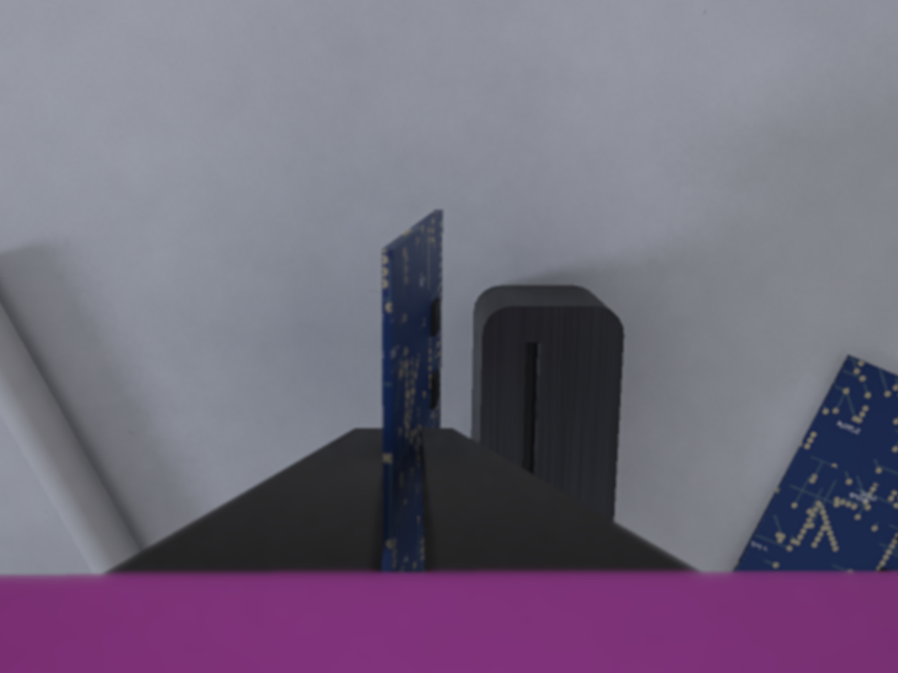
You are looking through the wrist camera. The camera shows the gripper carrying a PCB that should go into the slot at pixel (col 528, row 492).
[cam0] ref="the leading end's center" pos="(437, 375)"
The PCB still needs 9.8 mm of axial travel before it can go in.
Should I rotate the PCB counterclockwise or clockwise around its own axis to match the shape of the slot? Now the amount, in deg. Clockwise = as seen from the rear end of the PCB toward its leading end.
0°
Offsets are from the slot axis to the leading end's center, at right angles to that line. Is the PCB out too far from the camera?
No
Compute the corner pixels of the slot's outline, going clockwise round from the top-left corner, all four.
(527, 346), (538, 346), (529, 628), (519, 628)
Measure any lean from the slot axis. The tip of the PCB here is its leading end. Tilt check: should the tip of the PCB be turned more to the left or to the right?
left
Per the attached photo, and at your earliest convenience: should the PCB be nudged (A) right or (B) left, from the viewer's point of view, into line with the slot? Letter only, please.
A
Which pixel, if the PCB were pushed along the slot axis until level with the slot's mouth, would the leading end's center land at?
(435, 361)
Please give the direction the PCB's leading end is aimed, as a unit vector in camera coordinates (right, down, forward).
[0.18, -0.17, 0.97]
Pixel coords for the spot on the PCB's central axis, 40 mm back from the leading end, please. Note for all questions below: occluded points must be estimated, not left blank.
(399, 458)
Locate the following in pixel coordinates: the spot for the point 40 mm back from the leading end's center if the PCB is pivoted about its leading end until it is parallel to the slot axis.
(448, 460)
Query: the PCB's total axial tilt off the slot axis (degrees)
11°
